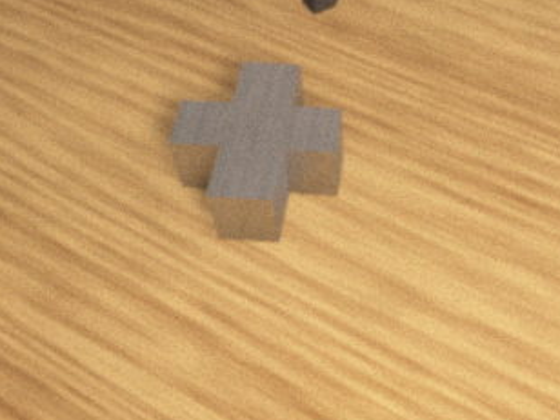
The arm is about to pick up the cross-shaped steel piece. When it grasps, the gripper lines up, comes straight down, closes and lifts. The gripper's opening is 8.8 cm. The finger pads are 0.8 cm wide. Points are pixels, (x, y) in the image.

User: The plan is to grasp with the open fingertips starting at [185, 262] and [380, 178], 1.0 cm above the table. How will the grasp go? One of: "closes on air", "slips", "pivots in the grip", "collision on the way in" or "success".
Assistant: slips
